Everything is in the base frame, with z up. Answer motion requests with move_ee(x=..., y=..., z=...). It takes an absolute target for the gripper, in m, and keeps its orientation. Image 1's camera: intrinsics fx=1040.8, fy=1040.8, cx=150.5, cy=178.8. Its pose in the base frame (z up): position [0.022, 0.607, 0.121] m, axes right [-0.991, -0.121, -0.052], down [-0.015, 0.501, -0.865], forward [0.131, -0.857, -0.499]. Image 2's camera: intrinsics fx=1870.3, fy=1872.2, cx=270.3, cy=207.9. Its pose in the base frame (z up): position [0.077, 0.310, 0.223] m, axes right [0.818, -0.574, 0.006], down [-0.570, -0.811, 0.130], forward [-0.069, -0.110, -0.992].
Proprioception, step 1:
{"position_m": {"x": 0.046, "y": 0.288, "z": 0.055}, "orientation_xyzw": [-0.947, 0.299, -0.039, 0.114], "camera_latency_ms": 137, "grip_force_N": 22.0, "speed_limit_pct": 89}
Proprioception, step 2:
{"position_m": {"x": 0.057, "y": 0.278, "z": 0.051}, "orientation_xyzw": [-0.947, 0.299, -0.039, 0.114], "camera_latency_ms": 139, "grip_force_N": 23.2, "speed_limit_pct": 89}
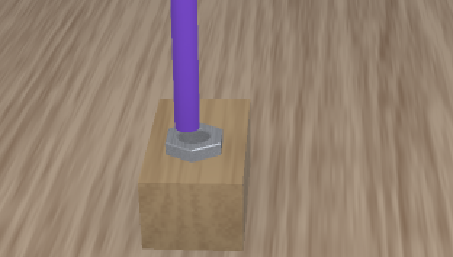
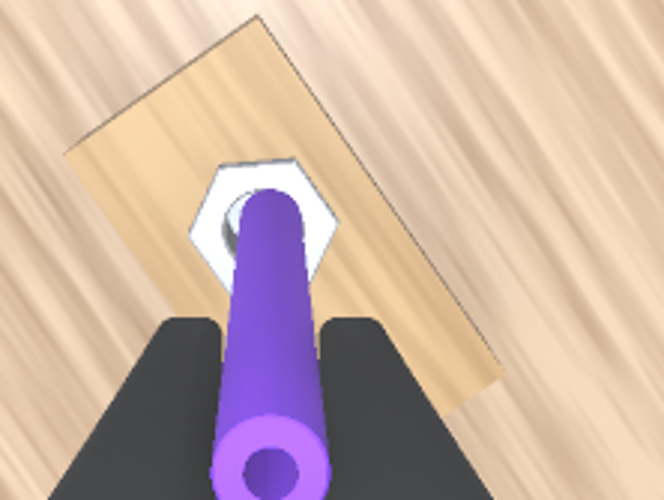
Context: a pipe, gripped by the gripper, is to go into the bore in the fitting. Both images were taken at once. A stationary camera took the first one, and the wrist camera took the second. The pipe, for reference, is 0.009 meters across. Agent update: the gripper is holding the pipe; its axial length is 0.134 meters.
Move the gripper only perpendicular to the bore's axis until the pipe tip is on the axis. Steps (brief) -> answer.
Now at {"x": 0.057, "y": 0.278, "z": 0.051}
Move by {"x": -0.002, "y": -0.001, "z": 0.000}
x: 0.057 - 0.002 = 0.055
y: 0.278 - 0.001 = 0.277
z: 0.051 + 0.000 = 0.051
So: move_ee(x=0.055, y=0.277, z=0.051)

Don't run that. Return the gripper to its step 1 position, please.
move_ee(x=0.046, y=0.288, z=0.055)

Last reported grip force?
23.2 N
